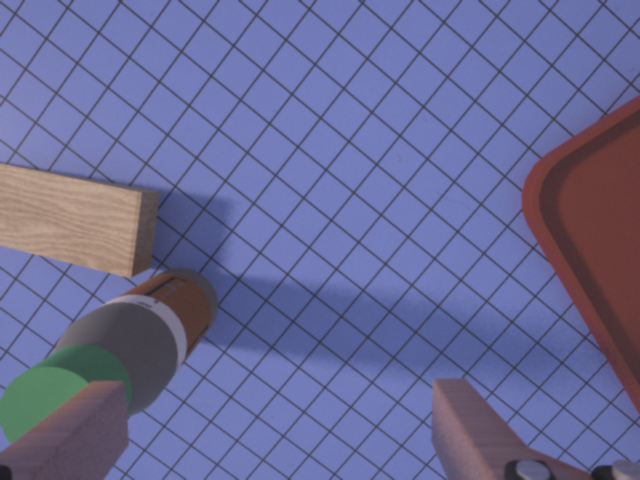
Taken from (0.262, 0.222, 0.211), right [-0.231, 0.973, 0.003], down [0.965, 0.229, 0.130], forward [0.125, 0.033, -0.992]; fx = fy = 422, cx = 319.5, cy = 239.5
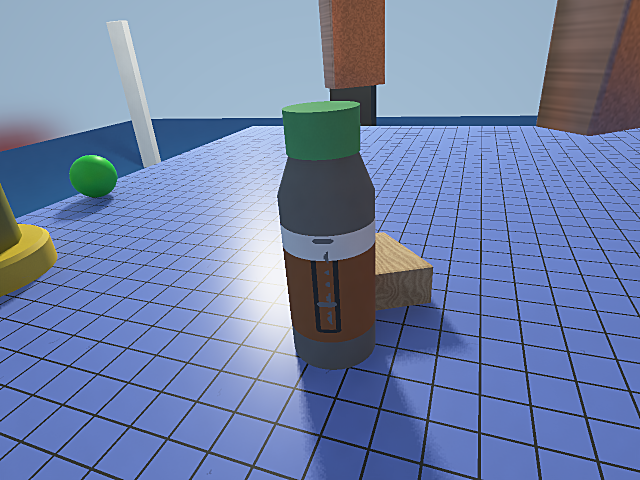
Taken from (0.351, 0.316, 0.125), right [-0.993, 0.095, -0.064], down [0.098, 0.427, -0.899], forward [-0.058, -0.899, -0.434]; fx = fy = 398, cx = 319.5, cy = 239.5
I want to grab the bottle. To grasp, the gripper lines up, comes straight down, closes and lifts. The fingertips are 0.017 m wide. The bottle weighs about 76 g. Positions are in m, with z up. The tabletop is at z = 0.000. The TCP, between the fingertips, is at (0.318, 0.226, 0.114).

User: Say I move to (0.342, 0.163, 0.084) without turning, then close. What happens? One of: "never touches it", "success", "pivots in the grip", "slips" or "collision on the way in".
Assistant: success

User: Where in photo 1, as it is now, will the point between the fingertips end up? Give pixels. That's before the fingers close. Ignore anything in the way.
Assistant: (80, 388)

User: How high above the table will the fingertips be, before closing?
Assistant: 0.084 m

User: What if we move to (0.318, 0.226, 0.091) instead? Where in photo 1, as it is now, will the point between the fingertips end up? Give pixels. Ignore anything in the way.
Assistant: (286, 373)

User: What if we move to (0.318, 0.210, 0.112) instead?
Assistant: (218, 394)

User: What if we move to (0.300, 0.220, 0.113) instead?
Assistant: (270, 338)
